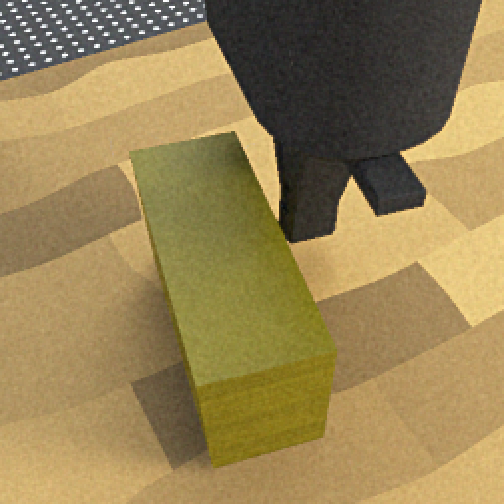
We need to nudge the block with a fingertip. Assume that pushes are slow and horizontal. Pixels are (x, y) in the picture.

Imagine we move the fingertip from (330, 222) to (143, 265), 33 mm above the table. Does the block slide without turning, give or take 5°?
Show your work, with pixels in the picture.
In the picture, it goes mostly left.
The center of mass is at (224, 292). Projected to the push's height, it's at (223, 277).
The push's line passes above the center of mass.
Pushing left, above the center of mass, turns it counterclockwise.
Answer: No.
